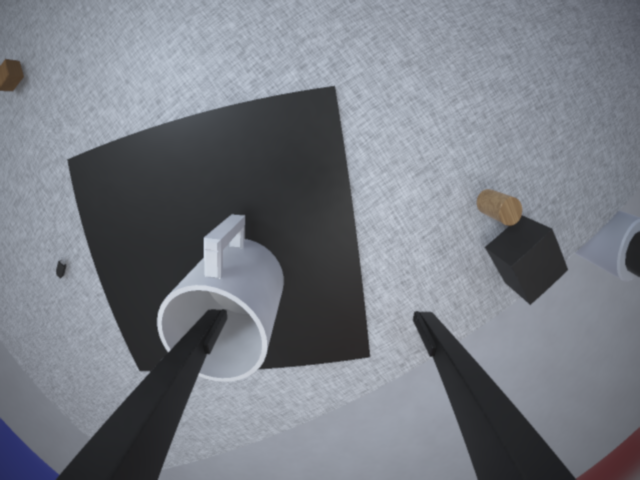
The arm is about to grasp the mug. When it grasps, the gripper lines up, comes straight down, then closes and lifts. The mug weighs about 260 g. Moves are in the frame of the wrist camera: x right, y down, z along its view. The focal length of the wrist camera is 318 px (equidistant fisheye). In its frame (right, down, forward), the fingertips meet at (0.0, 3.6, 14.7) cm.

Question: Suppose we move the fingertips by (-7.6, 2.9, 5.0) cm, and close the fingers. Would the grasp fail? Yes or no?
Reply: Yes
